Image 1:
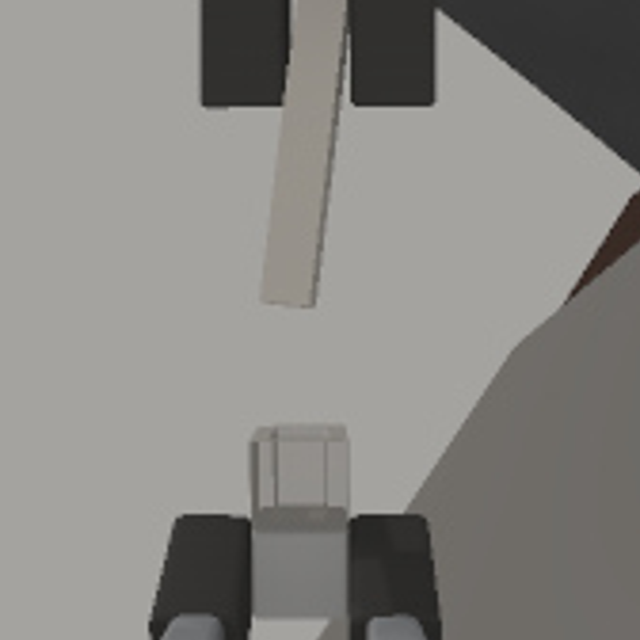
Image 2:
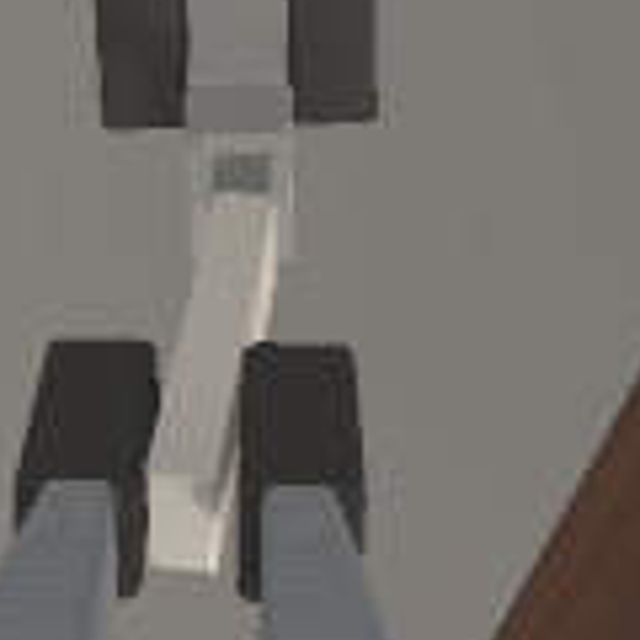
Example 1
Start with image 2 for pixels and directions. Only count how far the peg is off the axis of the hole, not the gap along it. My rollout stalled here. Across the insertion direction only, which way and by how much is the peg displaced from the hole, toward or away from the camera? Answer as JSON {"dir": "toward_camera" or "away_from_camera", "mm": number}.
{"dir": "toward_camera", "mm": 7}

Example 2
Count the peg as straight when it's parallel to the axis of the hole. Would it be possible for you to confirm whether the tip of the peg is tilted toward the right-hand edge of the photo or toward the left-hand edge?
It is tilted toward the right-hand edge.

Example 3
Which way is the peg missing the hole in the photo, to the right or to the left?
It's missing it to the right.

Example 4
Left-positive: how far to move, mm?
1 mm

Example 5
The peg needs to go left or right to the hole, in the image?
Left
